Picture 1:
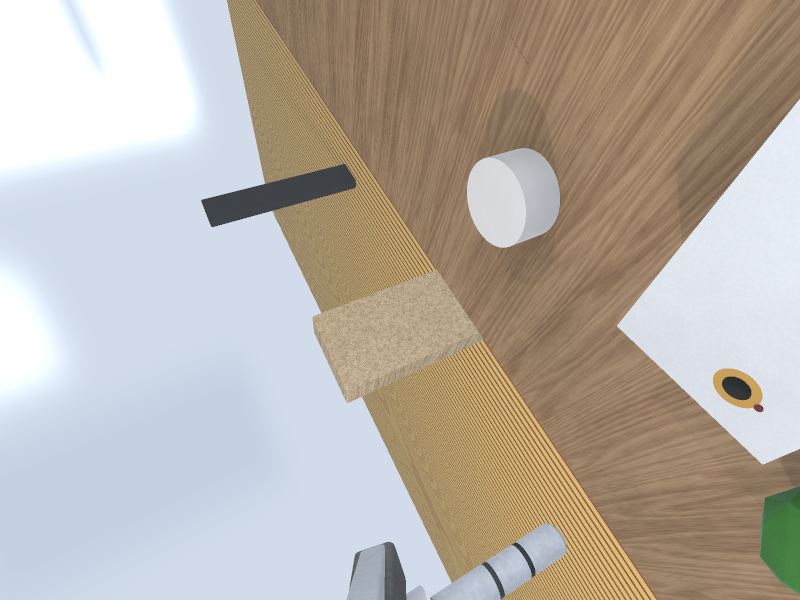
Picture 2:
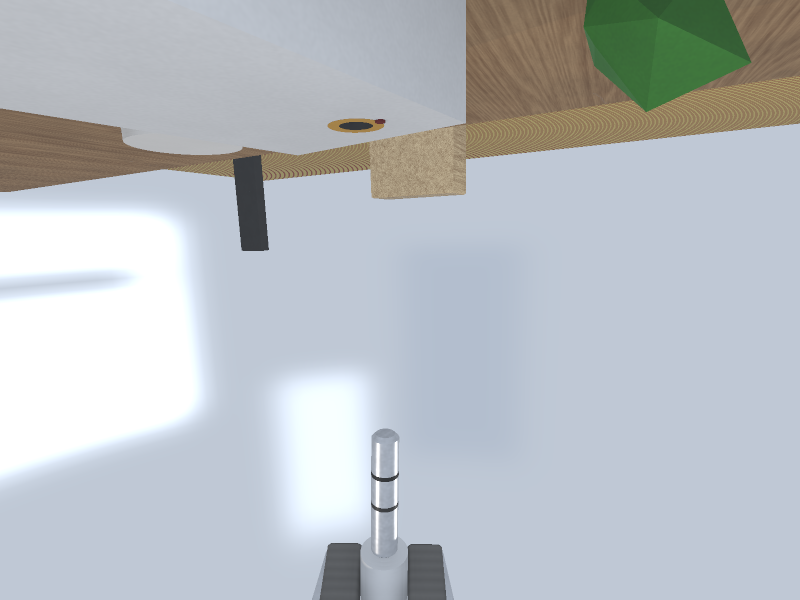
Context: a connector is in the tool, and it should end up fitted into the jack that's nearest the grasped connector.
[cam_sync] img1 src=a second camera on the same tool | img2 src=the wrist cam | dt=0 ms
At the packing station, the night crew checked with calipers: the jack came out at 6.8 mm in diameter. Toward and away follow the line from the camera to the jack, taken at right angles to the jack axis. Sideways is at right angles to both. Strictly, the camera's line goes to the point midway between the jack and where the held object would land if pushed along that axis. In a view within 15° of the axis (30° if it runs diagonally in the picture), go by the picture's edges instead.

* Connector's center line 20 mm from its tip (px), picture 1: [479, 589]
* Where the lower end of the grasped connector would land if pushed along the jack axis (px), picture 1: [744, 401]
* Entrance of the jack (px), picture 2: [356, 125]
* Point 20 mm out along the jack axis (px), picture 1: [688, 421]
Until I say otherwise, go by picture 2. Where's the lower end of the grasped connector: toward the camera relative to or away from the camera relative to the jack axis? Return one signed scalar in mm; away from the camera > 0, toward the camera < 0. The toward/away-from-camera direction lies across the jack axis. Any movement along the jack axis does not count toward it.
-1.1
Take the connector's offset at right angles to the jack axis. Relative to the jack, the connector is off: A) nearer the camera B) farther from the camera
A
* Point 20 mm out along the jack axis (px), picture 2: [360, 227]
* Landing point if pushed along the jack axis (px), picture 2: [373, 124]
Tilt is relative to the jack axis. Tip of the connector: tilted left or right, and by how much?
Right by 2°
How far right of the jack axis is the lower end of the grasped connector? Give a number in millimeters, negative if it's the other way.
3.6
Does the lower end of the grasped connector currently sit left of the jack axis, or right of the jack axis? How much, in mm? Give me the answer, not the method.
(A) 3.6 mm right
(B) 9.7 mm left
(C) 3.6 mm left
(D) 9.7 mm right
A
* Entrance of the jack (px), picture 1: [736, 388]
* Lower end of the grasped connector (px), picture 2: [385, 433]
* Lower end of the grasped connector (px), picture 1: [557, 536]
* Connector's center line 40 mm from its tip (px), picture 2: [384, 587]
